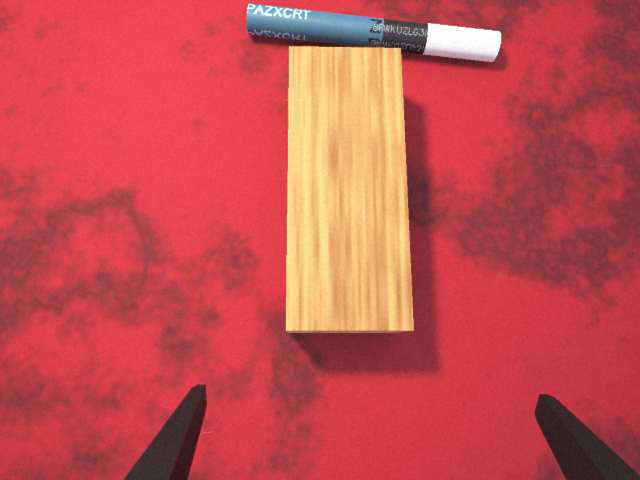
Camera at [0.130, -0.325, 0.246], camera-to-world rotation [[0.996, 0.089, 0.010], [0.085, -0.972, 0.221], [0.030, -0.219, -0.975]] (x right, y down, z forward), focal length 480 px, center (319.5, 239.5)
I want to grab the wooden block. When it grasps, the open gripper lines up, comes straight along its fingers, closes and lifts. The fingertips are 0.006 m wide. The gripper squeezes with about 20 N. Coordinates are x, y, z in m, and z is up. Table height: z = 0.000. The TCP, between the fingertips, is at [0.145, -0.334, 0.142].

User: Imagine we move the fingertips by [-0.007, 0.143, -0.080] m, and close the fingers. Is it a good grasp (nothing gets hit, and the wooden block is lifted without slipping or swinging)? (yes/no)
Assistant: no
